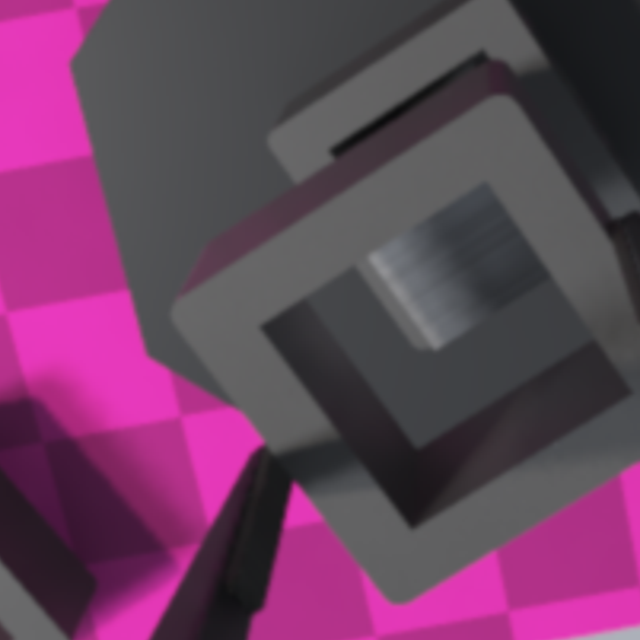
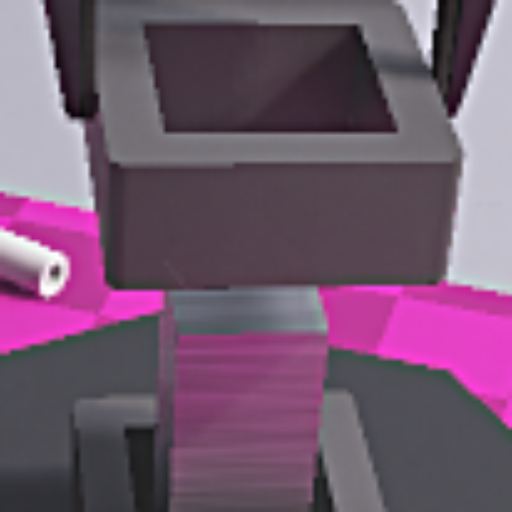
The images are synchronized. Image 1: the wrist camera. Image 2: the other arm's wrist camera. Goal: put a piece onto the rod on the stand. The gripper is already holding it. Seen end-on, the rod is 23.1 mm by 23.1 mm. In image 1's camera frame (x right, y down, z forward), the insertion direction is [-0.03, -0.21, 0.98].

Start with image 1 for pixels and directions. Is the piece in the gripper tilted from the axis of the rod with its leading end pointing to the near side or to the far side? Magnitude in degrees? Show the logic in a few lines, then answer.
Leading end at (449, 295)
20 mm back along its center line: (448, 357)
If it were straight, that would be at (447, 357)
The difference has a component of 0.0 px to the near side
At about 7.64 px/mm, that's 0.0 / 7.64 = 0.0 mm
Its rear end leans asin(0.0 / 20) = 0° that way
Final answer: 0°
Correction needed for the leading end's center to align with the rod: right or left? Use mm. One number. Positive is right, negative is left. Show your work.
Leading end at (449, 295), rod at (456, 249)
Gap along the axis ≈ 17.0 mm
Pushed straight on, it lands at (450, 252)
Its miss has a component of 5.8 px left
Scale that way ≈ 6.72 px/mm
Offset = 5.8 / 6.72 = 0.9 mm
Final answer: 0.9
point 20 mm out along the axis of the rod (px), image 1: (455, 300)
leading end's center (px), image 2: (257, 197)
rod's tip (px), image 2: (244, 290)
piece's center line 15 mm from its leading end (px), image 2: (263, 111)
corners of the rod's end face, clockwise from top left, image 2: (162, 251), (306, 248), (329, 331), (178, 335)
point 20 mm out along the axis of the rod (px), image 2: (252, 180)
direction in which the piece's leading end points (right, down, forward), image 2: [-0.09, 0.79, 0.61]
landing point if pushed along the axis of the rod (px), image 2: (250, 290)
